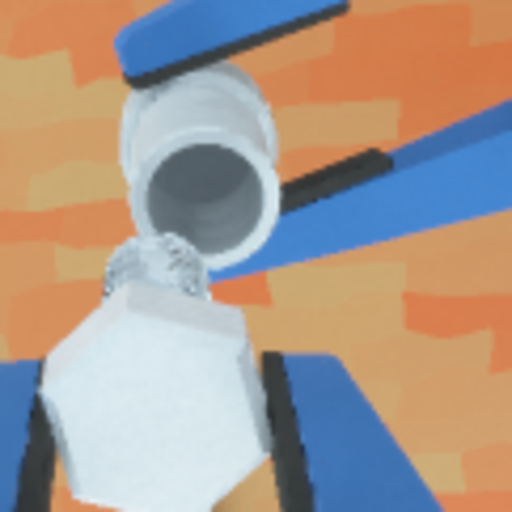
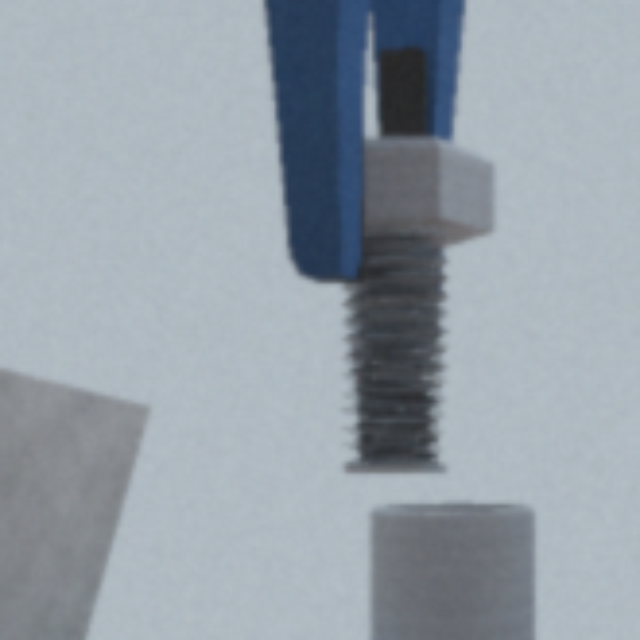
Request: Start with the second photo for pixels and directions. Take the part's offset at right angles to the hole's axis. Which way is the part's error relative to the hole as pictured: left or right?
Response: Left

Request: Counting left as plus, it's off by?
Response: 6.0 mm

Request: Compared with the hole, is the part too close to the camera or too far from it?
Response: Too far

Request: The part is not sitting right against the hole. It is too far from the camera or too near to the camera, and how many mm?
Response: Too far from the camera, by 7.8 mm.

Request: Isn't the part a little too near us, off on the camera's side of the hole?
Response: No
